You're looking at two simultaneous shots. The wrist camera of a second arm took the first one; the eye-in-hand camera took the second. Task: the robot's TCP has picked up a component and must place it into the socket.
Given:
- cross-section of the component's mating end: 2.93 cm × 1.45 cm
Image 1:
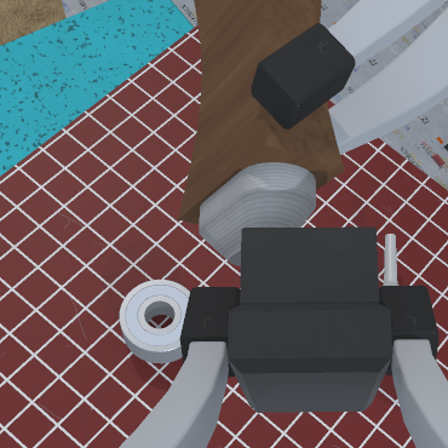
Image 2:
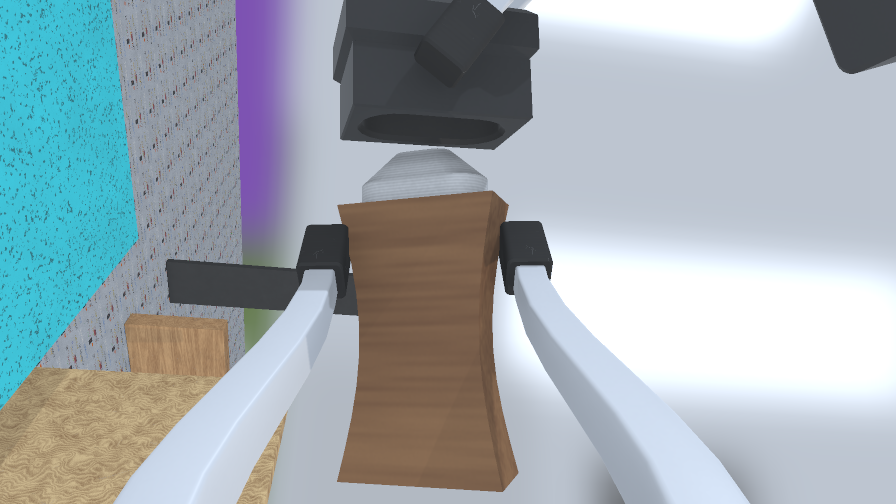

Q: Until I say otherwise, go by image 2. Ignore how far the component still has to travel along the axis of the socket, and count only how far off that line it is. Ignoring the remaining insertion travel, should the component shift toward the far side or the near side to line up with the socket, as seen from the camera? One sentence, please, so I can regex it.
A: It should shift toward the near side.
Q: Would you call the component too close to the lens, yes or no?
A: No
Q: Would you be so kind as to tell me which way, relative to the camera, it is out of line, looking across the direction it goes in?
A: Away from the camera
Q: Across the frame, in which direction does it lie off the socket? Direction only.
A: left
